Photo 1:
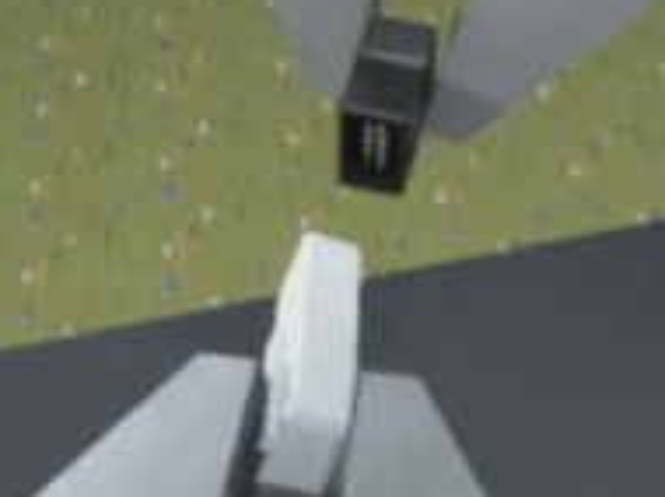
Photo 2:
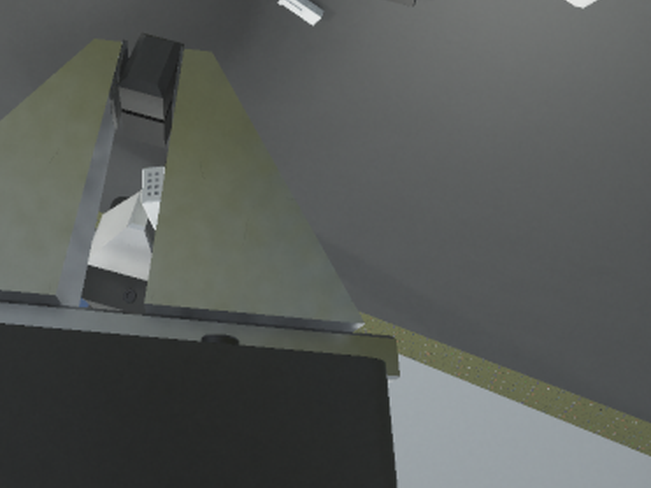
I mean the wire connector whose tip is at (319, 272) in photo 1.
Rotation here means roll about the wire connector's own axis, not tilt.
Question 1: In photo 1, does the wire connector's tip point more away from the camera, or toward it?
away

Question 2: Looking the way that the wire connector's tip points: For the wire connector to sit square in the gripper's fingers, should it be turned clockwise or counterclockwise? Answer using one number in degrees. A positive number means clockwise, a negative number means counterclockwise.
-19

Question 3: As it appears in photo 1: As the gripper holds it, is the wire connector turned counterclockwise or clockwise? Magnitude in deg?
clockwise, 19 degrees
